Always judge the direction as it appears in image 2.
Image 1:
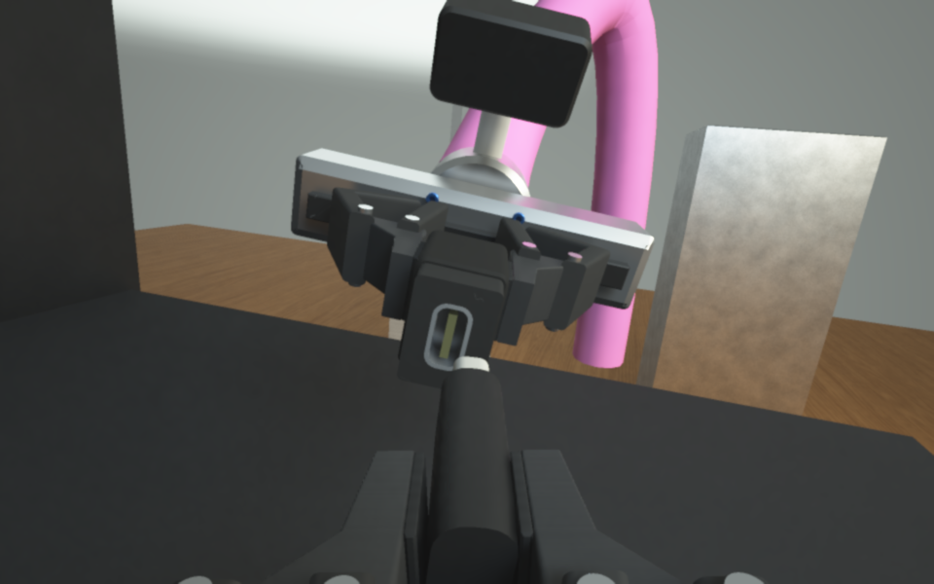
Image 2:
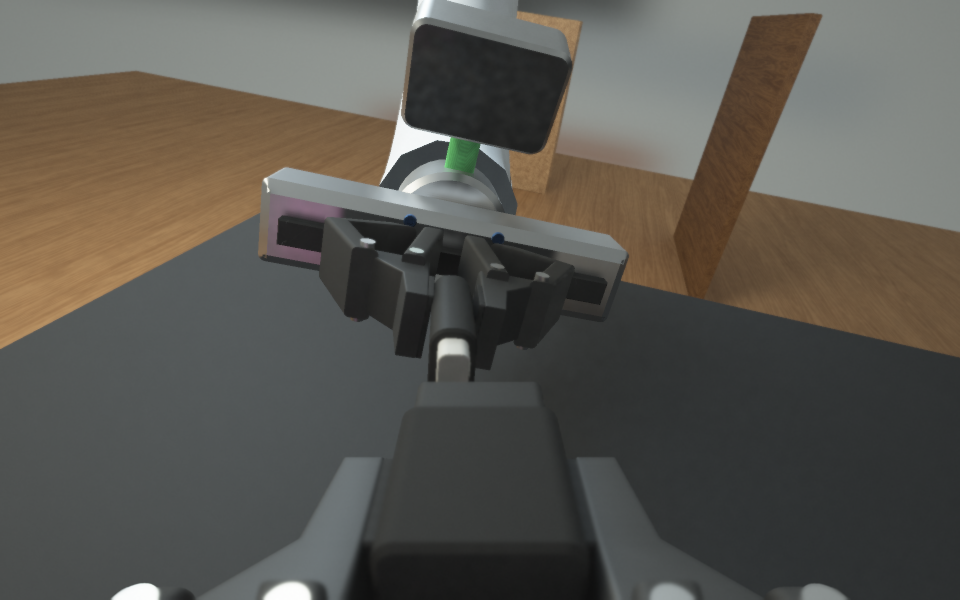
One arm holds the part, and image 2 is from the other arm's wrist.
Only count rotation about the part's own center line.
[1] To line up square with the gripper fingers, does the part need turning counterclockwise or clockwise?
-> Clockwise
